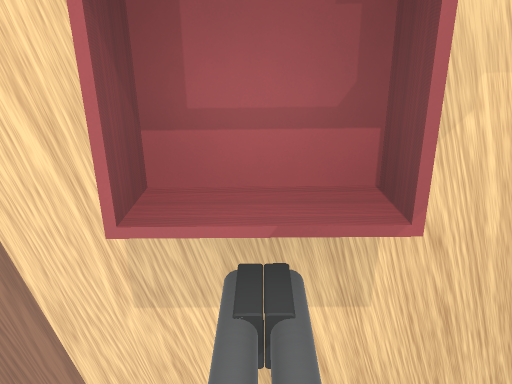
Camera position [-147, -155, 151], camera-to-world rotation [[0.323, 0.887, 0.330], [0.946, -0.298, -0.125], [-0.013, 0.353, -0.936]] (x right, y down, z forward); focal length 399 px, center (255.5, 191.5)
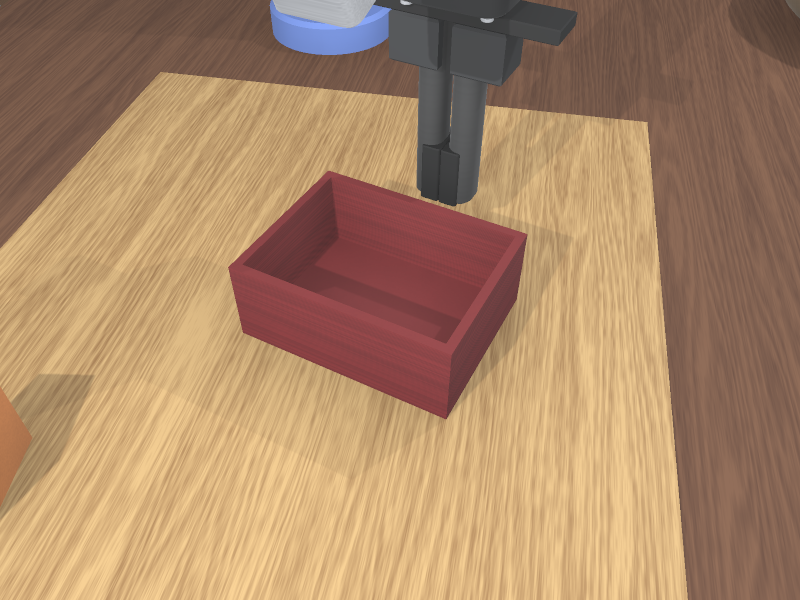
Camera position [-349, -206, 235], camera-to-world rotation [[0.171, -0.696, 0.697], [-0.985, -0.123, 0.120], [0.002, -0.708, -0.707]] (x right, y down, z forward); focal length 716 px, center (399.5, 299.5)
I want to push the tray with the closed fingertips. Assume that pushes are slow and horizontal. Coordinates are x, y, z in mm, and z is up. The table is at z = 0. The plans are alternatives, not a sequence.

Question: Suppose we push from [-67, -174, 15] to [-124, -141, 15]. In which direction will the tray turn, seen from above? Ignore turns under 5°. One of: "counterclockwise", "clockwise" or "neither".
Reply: counterclockwise

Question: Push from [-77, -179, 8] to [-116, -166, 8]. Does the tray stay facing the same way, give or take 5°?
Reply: Yes

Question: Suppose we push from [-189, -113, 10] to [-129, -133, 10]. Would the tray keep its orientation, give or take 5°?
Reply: No

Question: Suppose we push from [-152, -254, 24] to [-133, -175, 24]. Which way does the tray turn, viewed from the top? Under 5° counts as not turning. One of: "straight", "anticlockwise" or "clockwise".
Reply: straight

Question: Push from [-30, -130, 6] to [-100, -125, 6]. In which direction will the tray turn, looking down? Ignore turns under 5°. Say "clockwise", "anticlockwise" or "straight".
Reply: anticlockwise
